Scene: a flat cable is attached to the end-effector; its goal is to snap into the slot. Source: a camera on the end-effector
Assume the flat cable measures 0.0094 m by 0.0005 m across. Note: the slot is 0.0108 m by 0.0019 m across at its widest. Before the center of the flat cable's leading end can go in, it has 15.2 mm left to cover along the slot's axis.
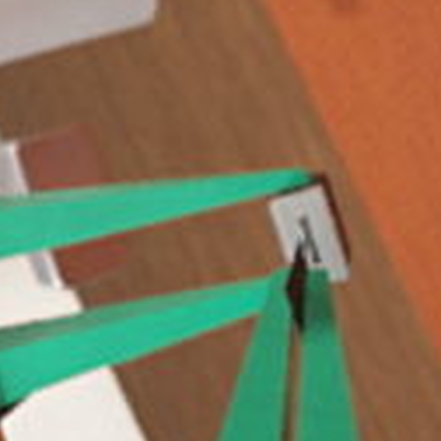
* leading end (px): (307, 256)
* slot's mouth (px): (310, 241)
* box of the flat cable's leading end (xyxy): [299, 234, 315, 278]
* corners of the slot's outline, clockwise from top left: (298, 219), (307, 216), (322, 262), (313, 265)
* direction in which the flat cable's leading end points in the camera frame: [-0.01, -0.22, 0.97]
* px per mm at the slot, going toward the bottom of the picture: 4.5
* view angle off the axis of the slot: 12°
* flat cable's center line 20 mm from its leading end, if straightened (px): (302, 281)
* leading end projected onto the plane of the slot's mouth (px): (310, 241)
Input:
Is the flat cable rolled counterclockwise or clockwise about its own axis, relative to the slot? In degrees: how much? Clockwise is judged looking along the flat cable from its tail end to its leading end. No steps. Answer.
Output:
0°
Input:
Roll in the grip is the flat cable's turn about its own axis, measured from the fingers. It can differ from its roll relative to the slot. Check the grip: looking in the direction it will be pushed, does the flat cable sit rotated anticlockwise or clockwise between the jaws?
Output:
It sits rotated anticlockwise between the jaws.
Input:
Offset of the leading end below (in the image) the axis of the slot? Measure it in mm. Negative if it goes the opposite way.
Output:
0.1
